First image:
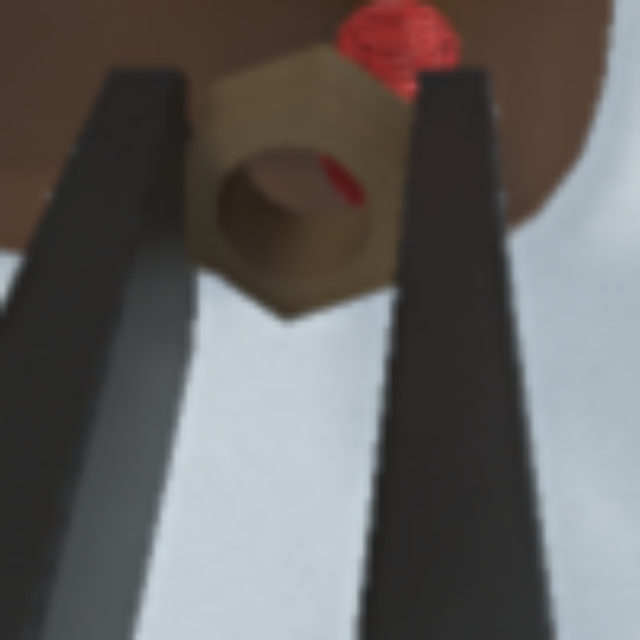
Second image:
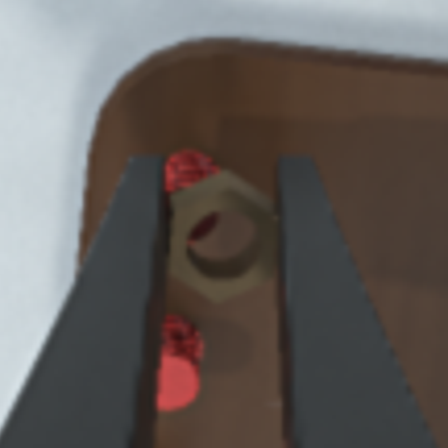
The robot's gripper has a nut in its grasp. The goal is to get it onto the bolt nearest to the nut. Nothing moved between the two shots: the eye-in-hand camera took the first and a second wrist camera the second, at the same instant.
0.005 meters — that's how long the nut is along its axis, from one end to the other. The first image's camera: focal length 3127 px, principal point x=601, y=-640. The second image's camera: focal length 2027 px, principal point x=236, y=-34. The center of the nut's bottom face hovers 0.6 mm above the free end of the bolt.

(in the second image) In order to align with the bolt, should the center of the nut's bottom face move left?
Yes
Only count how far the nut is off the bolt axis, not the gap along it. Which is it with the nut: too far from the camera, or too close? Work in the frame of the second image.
Too far from the camera, 0.8 mm.
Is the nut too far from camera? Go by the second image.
Yes
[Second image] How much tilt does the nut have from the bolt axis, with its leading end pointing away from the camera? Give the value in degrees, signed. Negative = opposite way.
0
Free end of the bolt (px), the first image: x=384, y=160
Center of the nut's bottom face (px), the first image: x=316, y=149
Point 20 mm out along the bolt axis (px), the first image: x=350, y=444
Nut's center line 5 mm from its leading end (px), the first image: x=294, y=213
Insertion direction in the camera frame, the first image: [0.00, -0.30, 0.95]
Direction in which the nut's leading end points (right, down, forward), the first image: [0.10, -0.30, 0.95]
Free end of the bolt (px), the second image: x=186, y=213
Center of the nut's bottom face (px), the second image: x=218, y=225
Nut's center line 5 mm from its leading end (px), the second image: x=223, y=245
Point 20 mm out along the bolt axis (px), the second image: x=181, y=299
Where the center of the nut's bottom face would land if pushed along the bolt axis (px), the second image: x=218, y=223
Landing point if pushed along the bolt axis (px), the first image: x=317, y=142
